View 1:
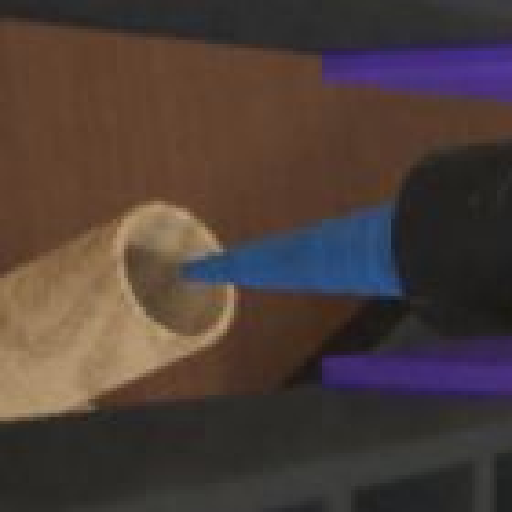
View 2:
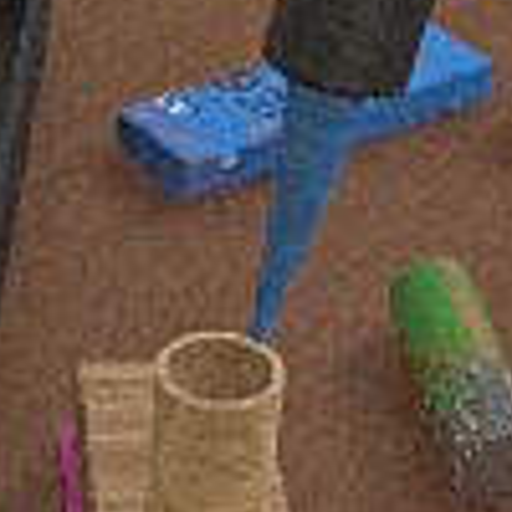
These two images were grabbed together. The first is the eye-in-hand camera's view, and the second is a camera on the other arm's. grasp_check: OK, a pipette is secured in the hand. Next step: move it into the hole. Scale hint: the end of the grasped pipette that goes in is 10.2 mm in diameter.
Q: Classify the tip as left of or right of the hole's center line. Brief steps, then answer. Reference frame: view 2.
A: Tip at (256, 339), hole at (220, 369)
Gap along the axis ≈ 5.3 mm
Pushed straight in, it lands at (252, 373)
Its miss has a component of 32.9 px right
Scale that way ≈ 7.93 px/mm
Offset = 32.9 / 7.93 = 4.1 mm
Final answer: Right
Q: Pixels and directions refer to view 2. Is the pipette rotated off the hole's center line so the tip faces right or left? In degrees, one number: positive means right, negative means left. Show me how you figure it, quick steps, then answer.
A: Tip at (256, 339)
30 mm back along its center line: (322, 109)
If it were straight, that would be at (280, 126)
The difference has a component of 40.5 px right
At about 8.6 px/mm, that's 40.5 / 8.6 = 4.7 mm
Its rear end leans asin(4.7 / 30) = 9° that way, so its tip points left
Final answer: -9
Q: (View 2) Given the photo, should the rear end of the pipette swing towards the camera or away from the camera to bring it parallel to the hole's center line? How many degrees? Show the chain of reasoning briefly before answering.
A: If it were straight, the pipette would be seen about 55° from end-on
It's seen about 69° from end-on
Its rear end leans 69 - 55 = 14° away from the camera, so its tip points towards the camera
Final answer: 14 degrees towards
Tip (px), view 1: (188, 271)
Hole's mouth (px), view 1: (176, 274)
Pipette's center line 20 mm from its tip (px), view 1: (334, 256)
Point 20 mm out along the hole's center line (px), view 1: (315, 207)
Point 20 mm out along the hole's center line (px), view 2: (233, 234)
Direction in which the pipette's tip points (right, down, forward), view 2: [-0.20, 0.84, 0.50]
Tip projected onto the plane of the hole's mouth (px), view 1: (152, 288)
